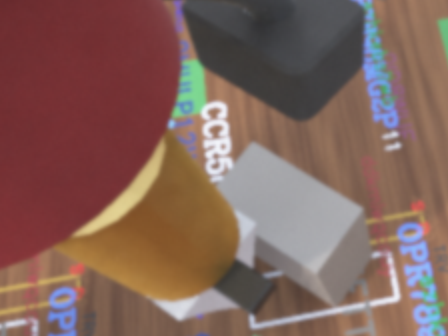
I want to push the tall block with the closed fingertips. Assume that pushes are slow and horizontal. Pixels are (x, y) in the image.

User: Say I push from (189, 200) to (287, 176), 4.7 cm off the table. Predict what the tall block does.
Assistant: It slides, and turns clockwise by about 25° (seen from above).
